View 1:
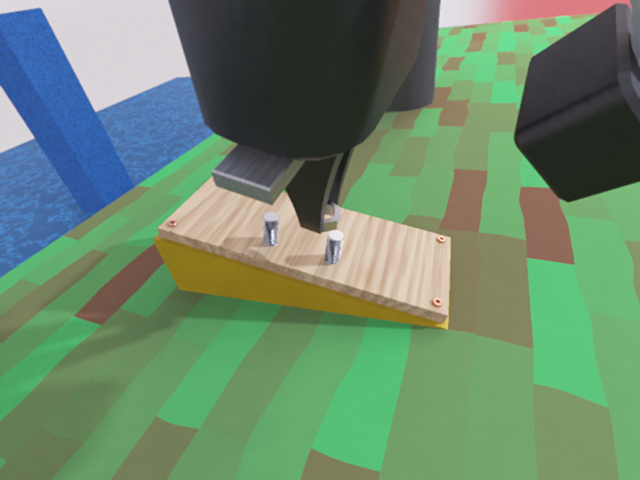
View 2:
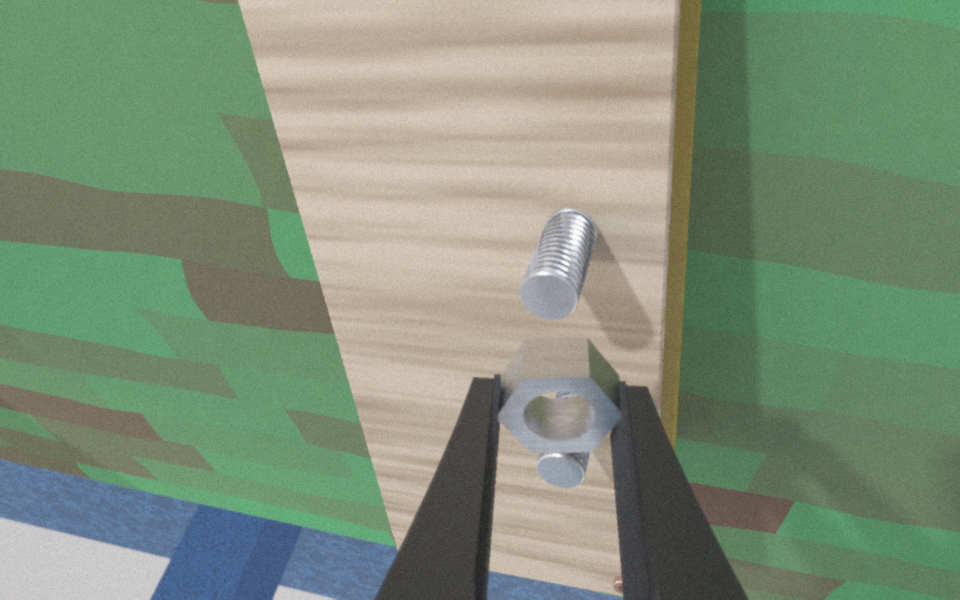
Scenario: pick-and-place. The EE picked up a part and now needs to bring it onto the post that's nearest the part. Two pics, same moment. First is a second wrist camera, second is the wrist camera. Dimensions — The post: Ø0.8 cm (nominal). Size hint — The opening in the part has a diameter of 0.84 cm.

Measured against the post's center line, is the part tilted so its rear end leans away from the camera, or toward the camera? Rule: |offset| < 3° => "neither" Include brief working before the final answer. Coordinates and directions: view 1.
If it were straight, the part would be seen about 51° from end-on
It's seen about 41° from end-on
Its rear end leans 51 - 41 = 10° toward the camera, so its leading end points away from the camera
Answer: toward

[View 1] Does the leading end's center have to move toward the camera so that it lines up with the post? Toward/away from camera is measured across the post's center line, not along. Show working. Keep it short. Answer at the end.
View 1: leading end at [325, 221], post at [335, 234]
View 2: leading end at [558, 375], post at [547, 297]
Let g be the gap along the axis, d the offset away from view 1's camera, and s the offset to the right in view 1
s ≈ -5.8 mm
In view 1 it looks 5.3 mm out along the axis: 0.76 g + 0.65 d + 0.01 s = 5.3
In view 2 it looks 4.5 mm across the axis (right is positive): -0.88 d - 0.48 s = 4.5
Solving: g = 8.7 mm, d = -2.0 mm
Answer: no

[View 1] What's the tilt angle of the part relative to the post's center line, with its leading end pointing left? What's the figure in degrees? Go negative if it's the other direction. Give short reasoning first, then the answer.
Leading end at [325, 221]
10 mm back along its center line: [326, 206]
If it were straight, that would be at [328, 204]
The difference has a component of 1.8 px left
At about 2.25 px/mm, that's 1.8 / 2.25 = 0.8 mm
Its rear end leans asin(0.8 / 10) = 5° that way, so its leading end points right
Answer: -5

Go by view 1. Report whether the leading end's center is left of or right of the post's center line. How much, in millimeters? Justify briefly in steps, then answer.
Leading end at [325, 221], post at [335, 234]
Gap along the axis ≈ 8.7 mm
Pushed straight on, it lands at [323, 235]
Its miss has a component of 12.0 px left
Scale that way ≈ 2.07 px/mm
Offset = 12.0 / 2.07 = 5.8 mm
Answer: left, 5.8 mm
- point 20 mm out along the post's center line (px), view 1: [342, 201]
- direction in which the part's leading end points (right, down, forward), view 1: [0.00, 0.61, 0.79]
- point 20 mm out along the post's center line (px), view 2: [509, 404]
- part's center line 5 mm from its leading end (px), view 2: [558, 405]
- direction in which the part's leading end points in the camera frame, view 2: [0.07, -0.62, 0.78]
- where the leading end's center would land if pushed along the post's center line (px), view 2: [571, 332]
